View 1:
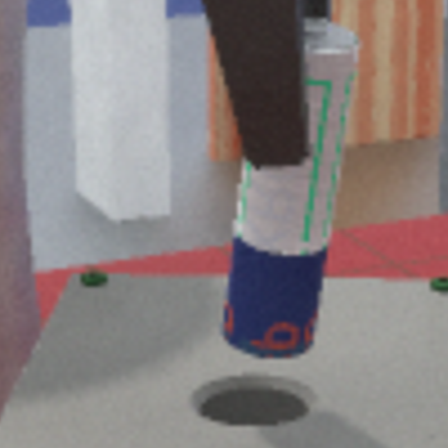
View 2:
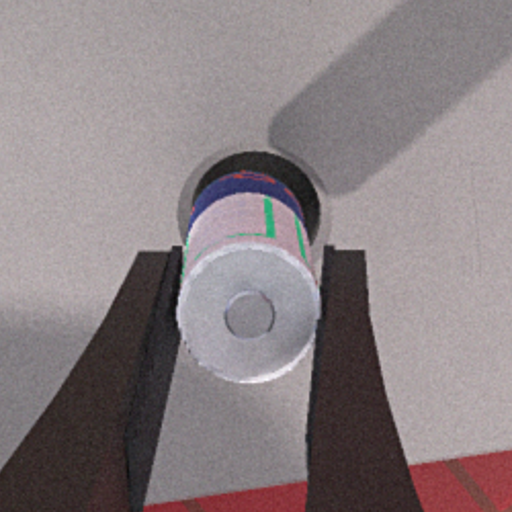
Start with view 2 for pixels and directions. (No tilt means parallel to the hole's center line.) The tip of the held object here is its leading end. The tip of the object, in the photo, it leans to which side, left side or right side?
left

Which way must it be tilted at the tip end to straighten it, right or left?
right

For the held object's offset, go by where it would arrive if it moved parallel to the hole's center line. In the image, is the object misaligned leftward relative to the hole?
Yes

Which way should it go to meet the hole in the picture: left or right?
Right

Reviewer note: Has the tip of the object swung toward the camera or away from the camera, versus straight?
The tip has swung 10° away from the camera.

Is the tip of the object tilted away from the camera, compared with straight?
Yes

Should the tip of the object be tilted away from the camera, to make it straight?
No

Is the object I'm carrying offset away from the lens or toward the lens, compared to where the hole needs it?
It's offset toward the lens.

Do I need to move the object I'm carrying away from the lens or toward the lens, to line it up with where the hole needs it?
I need to move it away from the lens.

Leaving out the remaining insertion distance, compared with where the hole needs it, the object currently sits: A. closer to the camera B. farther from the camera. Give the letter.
A
